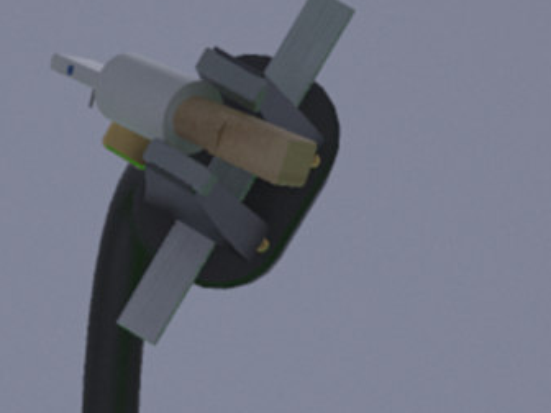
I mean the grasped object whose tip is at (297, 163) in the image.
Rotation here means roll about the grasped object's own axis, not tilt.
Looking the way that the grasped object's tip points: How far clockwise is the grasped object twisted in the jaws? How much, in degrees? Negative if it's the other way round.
19
